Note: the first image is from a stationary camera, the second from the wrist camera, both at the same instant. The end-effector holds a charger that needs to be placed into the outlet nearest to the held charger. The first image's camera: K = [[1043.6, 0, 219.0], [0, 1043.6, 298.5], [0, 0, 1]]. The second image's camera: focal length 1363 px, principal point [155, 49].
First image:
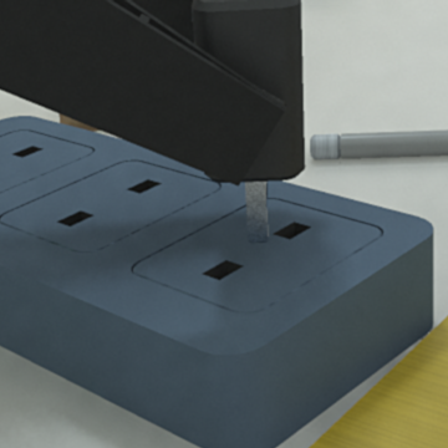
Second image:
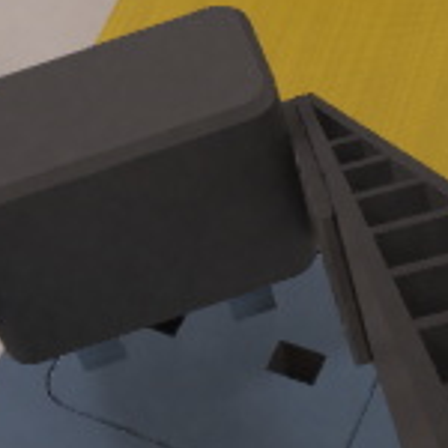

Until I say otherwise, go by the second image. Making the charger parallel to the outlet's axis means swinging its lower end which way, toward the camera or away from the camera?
Away
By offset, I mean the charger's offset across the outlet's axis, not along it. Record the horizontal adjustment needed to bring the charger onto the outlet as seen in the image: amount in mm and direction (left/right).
5.9 mm right
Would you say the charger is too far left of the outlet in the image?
Yes
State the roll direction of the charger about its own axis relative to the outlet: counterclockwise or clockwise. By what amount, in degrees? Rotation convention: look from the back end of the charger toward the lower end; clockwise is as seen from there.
Counterclockwise, 41°
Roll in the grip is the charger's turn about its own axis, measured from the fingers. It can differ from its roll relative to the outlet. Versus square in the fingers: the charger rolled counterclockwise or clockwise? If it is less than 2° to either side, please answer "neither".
Counterclockwise
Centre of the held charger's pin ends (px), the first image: [258, 214]
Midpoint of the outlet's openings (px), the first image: [258, 249]
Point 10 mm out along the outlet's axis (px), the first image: [254, 206]
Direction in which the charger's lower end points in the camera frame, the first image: [0.06, 0.87, 0.48]
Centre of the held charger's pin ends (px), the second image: [179, 330]
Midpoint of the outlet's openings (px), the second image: [226, 338]
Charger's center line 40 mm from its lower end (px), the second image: [107, 153]
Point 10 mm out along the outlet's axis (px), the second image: [213, 302]
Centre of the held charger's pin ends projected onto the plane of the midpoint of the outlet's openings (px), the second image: [186, 349]
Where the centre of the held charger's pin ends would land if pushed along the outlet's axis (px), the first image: [260, 237]
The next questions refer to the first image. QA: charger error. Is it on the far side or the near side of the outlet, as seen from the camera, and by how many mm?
Far side, 5.9 mm
